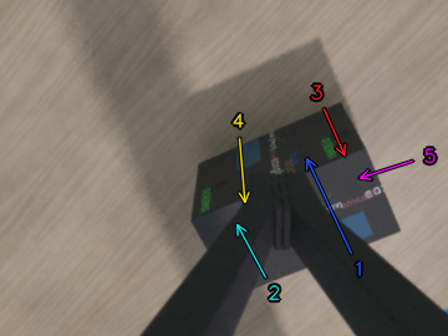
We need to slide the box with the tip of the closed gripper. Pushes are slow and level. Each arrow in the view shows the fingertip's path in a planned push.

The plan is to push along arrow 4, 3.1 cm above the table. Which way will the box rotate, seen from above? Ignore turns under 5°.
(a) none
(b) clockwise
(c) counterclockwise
c

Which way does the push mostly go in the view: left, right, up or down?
down

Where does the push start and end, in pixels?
From (239, 138) to (245, 202)
